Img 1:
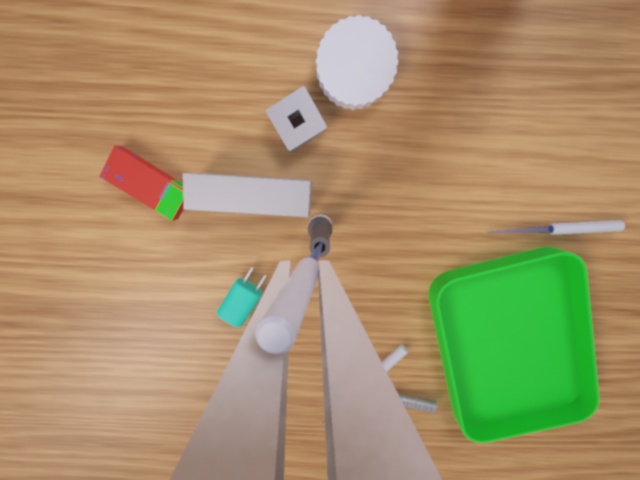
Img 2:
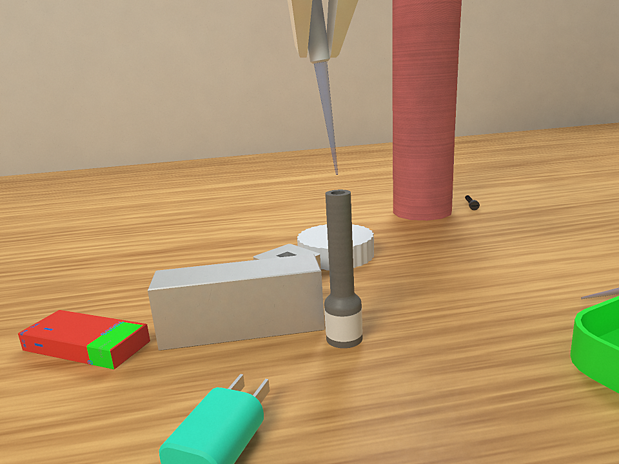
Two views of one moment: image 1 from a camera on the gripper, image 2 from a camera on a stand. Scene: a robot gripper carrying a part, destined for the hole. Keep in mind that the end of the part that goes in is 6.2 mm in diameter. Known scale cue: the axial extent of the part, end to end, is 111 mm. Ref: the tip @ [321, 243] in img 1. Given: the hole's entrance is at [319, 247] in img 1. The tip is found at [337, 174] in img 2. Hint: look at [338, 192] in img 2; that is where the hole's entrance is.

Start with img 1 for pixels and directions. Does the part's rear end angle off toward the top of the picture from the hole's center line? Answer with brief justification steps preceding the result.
Tip at [321, 243]
50 mm back along its center line: [309, 266]
If it were straight, that would be at [321, 269]
The difference has a component of 3.1 px toward the top of the picture
At about 2.3 px/mm, that's 3.1 / 2.3 = 1.3 mm
Its rear end leans asin(1.3 / 50) = 1° that way, so its tip points toward the bottom of the picture
Final answer: yes
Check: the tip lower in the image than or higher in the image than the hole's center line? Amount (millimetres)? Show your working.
Tip at [321, 243], hole at [319, 247]
Gap along the axis ≈ 8.2 mm
Pushed straight in, it lands at [321, 240]
Its miss has a component of 7.4 px toward the top of the picture
Scale that way ≈ 1.63 px/mm
Offset = 7.4 / 1.63 = 4.5 mm
Final answer: higher, 4.5 mm
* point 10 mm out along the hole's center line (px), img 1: [319, 251]
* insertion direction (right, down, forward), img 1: [0.00, -0.21, 0.98]
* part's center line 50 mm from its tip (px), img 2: [321, 69]
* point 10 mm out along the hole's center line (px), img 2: [337, 172]
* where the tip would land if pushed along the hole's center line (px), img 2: [337, 190]
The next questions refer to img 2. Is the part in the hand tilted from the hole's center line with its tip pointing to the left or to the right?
right
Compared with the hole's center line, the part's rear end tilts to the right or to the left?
left
